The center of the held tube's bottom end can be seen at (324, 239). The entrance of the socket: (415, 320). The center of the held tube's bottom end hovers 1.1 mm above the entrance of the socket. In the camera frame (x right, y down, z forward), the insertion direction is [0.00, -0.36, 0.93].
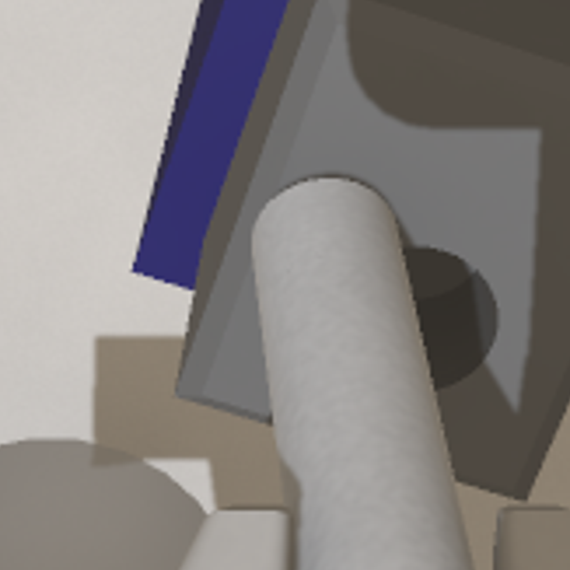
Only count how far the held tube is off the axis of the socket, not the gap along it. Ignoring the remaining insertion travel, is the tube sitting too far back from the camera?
No.
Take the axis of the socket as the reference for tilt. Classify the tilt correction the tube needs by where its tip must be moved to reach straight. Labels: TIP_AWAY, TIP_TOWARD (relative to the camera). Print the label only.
TIP_AWAY
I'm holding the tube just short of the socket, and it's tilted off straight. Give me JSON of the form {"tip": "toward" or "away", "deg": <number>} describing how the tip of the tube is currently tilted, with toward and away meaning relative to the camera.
{"tip": "toward", "deg": 9}
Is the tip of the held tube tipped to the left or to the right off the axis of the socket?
Left
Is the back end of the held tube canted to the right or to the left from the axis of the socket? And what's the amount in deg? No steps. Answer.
Right, 8 degrees
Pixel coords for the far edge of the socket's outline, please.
(413, 392)
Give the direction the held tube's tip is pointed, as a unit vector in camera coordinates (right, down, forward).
[-0.13, -0.50, 0.86]
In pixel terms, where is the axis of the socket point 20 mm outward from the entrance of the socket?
(419, 490)
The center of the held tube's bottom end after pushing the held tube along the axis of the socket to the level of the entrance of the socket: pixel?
(324, 231)
